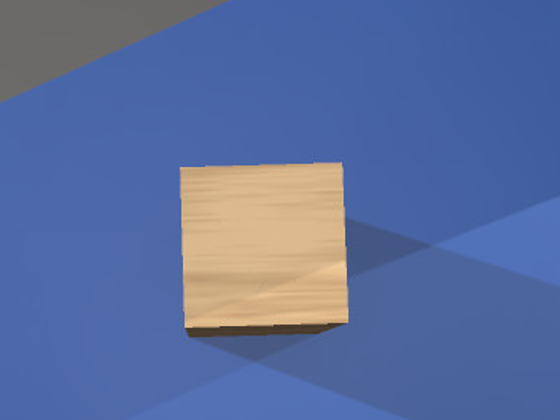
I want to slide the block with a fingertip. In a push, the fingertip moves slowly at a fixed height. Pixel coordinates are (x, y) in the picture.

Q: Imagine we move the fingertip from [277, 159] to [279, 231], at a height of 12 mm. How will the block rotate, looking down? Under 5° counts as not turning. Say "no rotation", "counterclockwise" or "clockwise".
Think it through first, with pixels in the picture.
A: In the picture, it goes mostly down.
The center of mass is at [257, 259]. Projected to the push's height, it's at [253, 268].
The push's line passes right of the center of mass.
Pushing down, right of the center of mass, turns it clockwise.
Answer: clockwise
